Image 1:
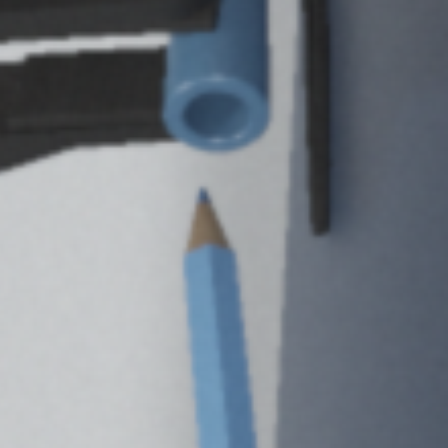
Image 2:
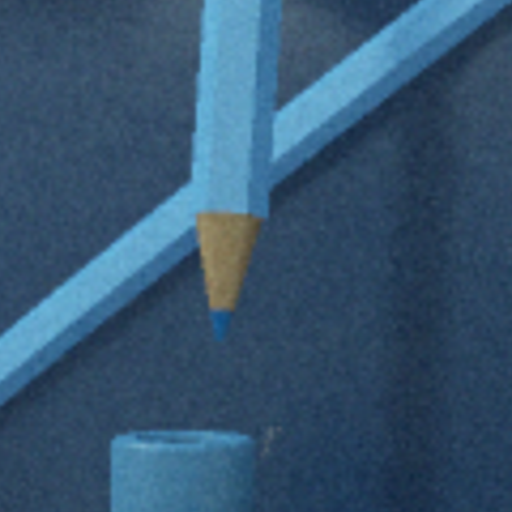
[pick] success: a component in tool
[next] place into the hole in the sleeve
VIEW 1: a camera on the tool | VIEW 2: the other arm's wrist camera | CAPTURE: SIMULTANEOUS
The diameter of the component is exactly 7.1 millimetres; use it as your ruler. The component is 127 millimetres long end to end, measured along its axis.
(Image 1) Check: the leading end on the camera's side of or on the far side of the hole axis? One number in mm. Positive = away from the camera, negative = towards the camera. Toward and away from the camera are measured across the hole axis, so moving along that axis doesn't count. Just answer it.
4

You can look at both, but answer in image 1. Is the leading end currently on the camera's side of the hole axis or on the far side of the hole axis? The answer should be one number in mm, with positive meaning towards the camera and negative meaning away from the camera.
-4

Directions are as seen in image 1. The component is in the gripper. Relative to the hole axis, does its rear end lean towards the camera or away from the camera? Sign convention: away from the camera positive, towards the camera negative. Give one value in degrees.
3
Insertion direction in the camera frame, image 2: [0.00, 1.00, 0.10]
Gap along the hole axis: 9 mm
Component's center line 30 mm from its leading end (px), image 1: (222, 399)
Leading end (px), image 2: (220, 341)
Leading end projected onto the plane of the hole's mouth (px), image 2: (219, 440)
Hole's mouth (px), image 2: (182, 437)
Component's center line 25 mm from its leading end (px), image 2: (238, 69)
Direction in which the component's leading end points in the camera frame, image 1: [-0.10, -0.91, 0.40]
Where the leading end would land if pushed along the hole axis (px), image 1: (203, 138)
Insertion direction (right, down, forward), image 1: [-0.01, -0.89, 0.46]
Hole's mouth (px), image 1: (217, 117)
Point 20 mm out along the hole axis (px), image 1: (215, 238)
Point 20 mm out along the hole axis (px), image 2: (182, 218)
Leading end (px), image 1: (202, 189)

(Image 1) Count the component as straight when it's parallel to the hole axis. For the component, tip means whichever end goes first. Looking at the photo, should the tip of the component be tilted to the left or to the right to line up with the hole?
To the right.

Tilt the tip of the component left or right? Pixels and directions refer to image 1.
Right

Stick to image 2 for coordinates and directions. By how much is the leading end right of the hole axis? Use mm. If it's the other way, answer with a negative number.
3

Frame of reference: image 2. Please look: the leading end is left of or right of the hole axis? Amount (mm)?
Right, 3 mm
